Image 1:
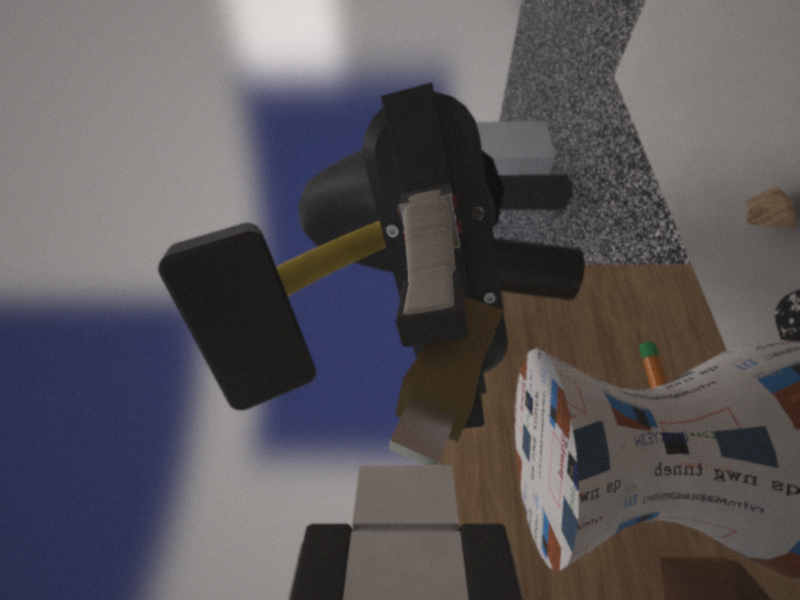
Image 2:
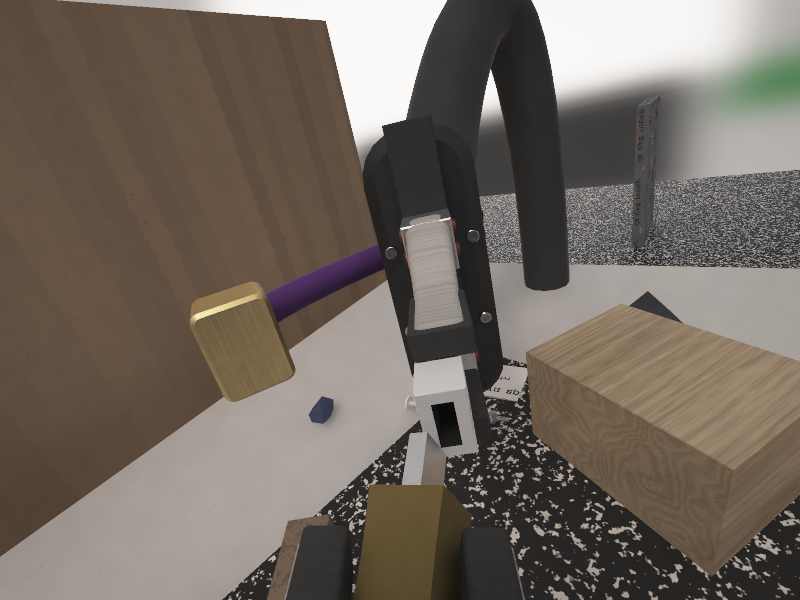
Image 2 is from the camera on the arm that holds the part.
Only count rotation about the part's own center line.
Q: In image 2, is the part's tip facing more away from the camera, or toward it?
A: Away
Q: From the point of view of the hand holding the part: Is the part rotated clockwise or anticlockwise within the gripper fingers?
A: Anticlockwise
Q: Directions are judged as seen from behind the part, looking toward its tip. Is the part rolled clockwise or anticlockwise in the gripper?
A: Anticlockwise
